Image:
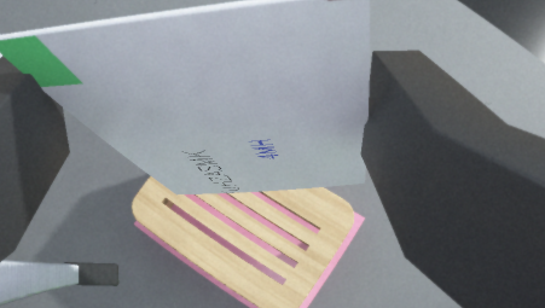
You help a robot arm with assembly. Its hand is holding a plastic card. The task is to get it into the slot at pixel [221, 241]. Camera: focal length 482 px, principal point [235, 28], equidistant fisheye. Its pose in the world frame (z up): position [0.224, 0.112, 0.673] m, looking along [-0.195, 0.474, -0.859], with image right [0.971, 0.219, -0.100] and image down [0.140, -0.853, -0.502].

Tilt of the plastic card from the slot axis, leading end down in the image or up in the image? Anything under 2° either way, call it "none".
Down
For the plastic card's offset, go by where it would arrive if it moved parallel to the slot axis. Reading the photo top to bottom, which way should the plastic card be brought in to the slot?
Toward the bottom
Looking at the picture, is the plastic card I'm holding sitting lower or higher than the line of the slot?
higher
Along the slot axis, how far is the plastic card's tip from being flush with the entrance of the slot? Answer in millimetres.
Hard to tell when looking along the axis: about 30 to 50 mm. A look from the side would help.
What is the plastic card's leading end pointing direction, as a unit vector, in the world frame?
[0.14, -0.03, -0.99]
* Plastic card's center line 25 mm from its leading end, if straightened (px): [264, 169]
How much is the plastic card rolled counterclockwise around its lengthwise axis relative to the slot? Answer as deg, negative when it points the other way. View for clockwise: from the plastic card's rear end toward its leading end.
35
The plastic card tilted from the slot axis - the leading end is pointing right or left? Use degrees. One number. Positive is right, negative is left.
8
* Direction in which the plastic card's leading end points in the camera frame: [0.23, 0.54, 0.81]
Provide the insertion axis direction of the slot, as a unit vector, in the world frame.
[0.00, 0.00, -1.00]
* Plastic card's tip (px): [268, 189]
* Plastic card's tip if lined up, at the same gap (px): [200, 226]
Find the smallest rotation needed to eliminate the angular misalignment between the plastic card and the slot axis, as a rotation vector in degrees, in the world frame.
[2, 8, 0]
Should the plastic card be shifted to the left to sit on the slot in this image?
Yes
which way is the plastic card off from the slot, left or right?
right
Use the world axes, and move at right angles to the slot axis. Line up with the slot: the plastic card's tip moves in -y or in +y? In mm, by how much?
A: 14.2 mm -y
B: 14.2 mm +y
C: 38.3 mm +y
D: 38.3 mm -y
A
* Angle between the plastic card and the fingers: 52°
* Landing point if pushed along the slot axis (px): [272, 213]
